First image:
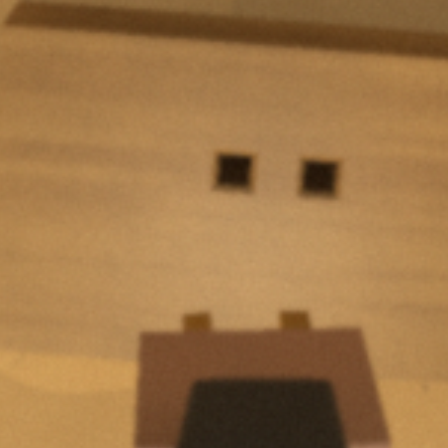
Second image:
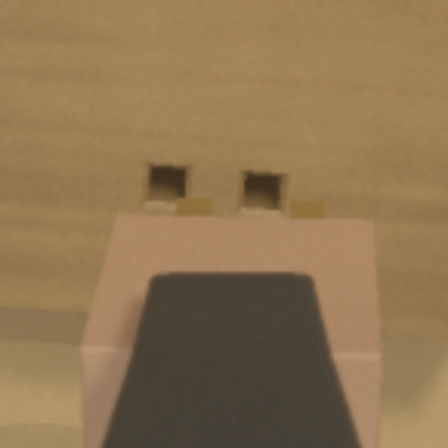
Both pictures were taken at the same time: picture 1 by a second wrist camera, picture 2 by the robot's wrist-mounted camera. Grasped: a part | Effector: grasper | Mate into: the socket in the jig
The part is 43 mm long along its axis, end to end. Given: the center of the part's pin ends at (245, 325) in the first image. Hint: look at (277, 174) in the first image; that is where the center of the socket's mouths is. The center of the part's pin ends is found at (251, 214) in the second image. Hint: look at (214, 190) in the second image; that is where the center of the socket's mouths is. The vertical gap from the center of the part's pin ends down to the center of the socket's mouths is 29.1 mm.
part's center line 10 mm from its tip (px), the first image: (248, 360)
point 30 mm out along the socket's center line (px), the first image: (281, 253)
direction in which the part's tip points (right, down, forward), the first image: [-0.05, -0.29, 0.95]
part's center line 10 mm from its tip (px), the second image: (247, 254)
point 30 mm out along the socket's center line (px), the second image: (210, 300)
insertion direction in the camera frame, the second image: [0.01, -0.29, 0.96]
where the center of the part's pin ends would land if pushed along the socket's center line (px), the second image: (250, 117)
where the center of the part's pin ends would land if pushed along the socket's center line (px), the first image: (246, 241)
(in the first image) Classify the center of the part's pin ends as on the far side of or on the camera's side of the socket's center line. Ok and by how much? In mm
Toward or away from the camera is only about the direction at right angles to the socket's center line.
10 mm to the far side
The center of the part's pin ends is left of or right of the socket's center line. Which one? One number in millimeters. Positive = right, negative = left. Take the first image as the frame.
-5
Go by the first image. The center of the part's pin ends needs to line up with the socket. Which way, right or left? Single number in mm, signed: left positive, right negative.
-5
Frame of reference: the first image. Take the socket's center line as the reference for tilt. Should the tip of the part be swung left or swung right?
It should be swung right.
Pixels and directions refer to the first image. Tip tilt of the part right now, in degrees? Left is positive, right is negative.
+2.6°
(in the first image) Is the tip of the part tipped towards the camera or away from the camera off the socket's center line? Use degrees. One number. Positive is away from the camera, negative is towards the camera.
-0.4
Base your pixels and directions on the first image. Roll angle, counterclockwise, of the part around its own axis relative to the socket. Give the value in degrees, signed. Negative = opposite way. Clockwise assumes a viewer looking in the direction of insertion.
4.7
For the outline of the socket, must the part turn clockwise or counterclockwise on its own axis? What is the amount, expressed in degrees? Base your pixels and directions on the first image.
4.7° clockwise
